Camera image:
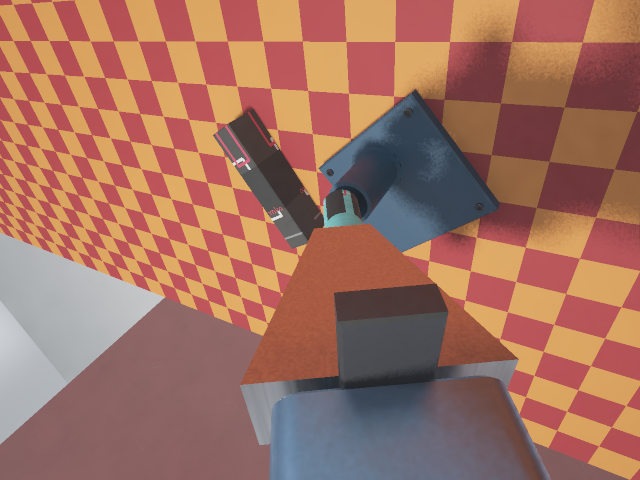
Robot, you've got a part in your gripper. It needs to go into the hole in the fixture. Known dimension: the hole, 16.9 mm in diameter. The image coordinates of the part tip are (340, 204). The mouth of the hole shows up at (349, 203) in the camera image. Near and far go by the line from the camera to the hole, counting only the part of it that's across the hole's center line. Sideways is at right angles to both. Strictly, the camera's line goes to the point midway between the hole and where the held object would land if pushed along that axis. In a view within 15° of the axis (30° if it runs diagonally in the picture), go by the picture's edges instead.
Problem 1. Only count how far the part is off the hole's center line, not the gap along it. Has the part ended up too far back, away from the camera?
No

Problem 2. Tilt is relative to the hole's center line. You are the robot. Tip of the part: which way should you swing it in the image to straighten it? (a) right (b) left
a

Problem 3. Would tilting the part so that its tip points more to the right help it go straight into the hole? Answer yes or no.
yes

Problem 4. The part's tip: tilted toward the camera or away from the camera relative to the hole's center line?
away
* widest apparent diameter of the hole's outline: 39 px
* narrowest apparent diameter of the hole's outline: 30 px
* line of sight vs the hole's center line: 40 degrees
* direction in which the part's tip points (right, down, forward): [-0.04, -0.61, 0.79]

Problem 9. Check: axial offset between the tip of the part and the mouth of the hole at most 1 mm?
no
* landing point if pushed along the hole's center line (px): (350, 192)
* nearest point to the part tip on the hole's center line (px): (339, 215)
